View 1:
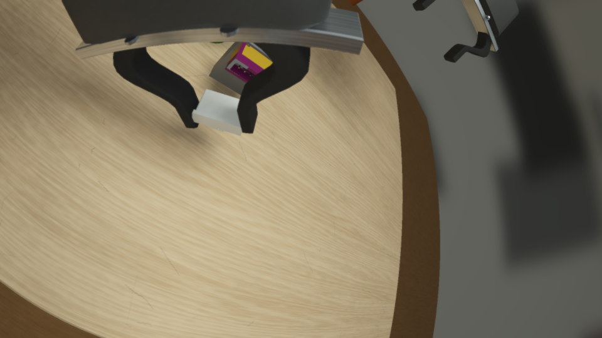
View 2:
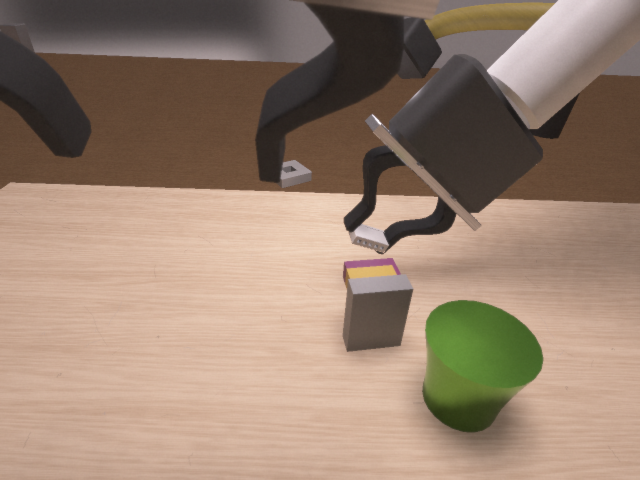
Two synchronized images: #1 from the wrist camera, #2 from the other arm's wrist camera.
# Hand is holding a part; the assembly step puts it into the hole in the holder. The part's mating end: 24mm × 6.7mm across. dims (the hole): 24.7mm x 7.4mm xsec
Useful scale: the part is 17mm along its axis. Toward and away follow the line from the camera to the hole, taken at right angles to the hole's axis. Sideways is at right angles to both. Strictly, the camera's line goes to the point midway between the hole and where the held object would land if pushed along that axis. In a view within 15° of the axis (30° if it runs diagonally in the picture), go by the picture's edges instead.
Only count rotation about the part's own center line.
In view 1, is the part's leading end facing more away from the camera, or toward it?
away
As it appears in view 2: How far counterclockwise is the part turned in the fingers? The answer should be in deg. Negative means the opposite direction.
19.8
